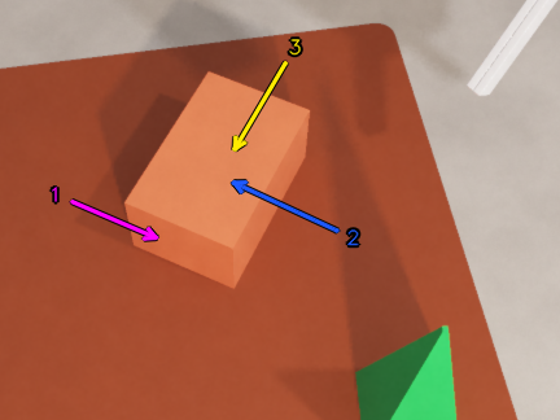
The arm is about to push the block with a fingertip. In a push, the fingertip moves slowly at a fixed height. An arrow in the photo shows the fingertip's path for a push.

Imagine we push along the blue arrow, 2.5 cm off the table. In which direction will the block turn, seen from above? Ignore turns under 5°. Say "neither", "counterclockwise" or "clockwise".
neither
